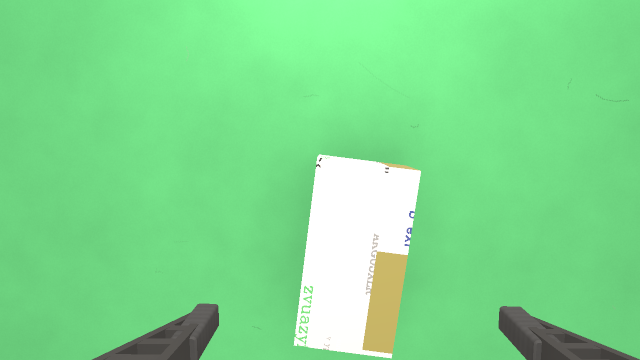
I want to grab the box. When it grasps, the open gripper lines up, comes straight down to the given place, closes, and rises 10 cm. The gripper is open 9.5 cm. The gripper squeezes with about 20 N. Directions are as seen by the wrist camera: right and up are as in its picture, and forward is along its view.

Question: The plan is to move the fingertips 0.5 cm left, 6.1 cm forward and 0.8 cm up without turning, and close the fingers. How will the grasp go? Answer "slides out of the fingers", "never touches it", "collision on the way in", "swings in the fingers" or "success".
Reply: success

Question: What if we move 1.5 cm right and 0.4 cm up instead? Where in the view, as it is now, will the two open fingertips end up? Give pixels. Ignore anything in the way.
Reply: (263, 302) and (543, 304)

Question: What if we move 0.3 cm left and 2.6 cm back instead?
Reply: (184, 348) and (533, 352)

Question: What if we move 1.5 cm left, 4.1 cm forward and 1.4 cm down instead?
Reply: (210, 312) and (420, 314)

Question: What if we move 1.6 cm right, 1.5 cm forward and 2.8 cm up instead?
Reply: (271, 228) and (522, 229)
